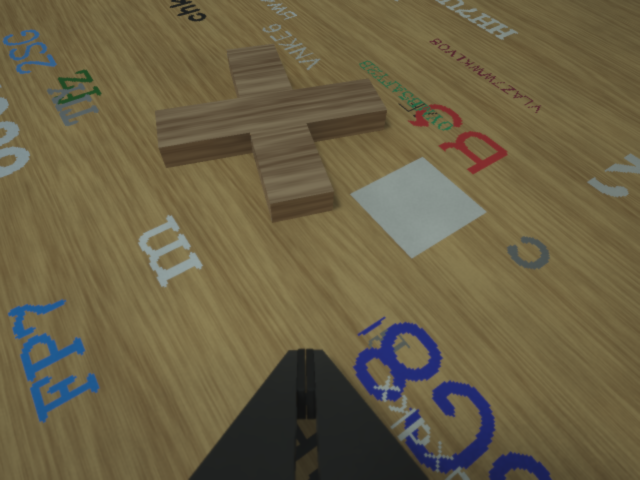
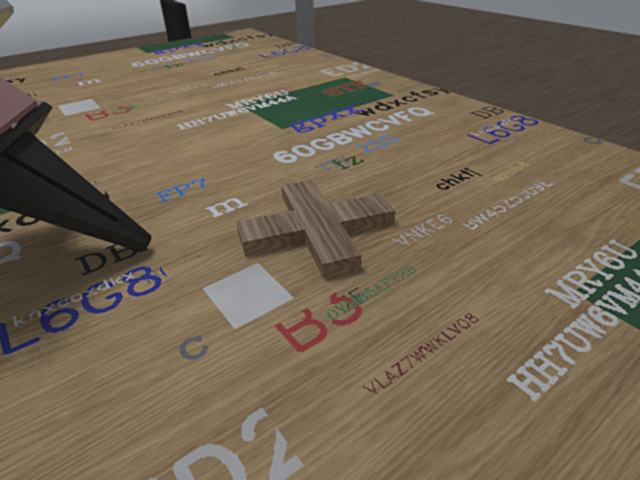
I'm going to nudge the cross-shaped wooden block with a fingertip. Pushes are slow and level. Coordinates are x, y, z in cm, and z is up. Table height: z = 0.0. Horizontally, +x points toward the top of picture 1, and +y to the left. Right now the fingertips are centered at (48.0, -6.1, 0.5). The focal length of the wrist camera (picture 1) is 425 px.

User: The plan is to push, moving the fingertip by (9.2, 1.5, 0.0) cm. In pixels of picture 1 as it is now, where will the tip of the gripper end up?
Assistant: (274, 144)

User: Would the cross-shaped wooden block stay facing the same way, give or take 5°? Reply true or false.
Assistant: true
